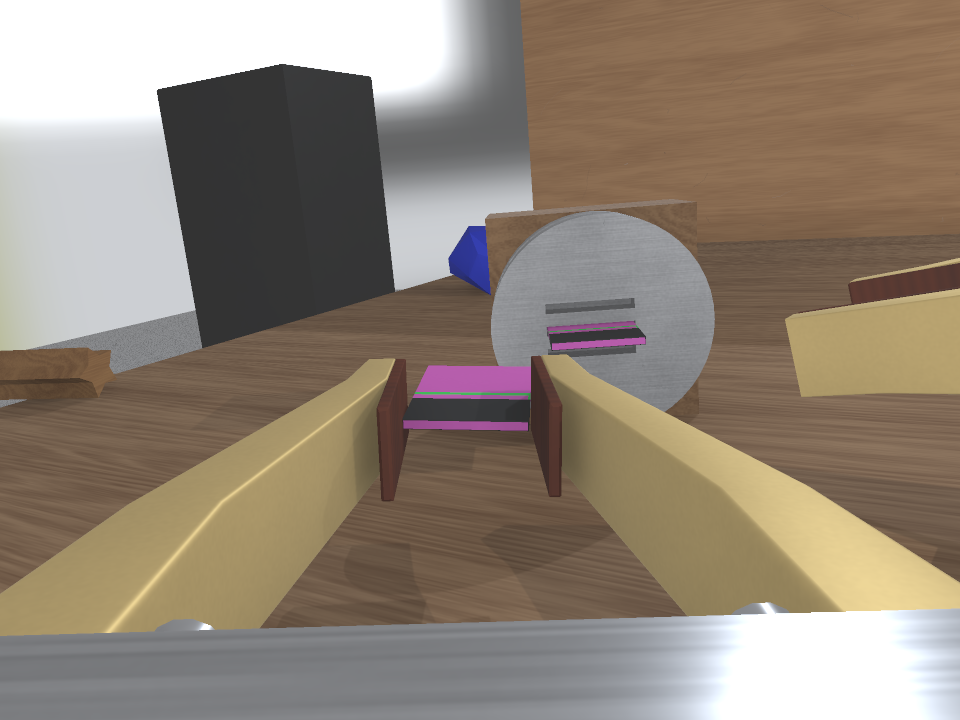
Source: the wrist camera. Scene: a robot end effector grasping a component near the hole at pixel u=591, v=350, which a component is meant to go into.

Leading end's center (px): (480,370)
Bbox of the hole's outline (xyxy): [547, 343, 636, 358]
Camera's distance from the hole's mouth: 20.6 cm
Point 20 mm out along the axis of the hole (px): (599,368)
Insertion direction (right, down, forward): [0.05, -0.24, 0.97]

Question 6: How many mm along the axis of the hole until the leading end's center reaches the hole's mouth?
Hard to tell when looking along the axis: probably 30 to 52 mm. A side view would settle it.
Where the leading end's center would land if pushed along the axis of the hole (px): (487,334)

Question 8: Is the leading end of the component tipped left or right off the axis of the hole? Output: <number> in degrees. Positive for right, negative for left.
+2.3

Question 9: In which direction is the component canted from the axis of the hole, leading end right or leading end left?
Right

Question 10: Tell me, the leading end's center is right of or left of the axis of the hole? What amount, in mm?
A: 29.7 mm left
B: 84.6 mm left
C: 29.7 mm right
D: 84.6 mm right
A

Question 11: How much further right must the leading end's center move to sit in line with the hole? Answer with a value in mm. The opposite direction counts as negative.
+29.7

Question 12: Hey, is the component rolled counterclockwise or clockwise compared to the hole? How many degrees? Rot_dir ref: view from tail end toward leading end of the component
Clockwise, 3.8°

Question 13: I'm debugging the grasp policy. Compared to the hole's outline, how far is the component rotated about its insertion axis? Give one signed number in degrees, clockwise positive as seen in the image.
3.8°

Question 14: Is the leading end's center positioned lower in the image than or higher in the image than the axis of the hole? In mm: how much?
Higher, 4.4 mm

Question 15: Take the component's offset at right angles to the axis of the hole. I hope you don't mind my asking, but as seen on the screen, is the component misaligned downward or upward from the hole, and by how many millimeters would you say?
Upward, 4.4 mm

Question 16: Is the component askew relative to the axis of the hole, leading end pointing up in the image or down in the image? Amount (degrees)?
Up, 4.3°
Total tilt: 4.9°
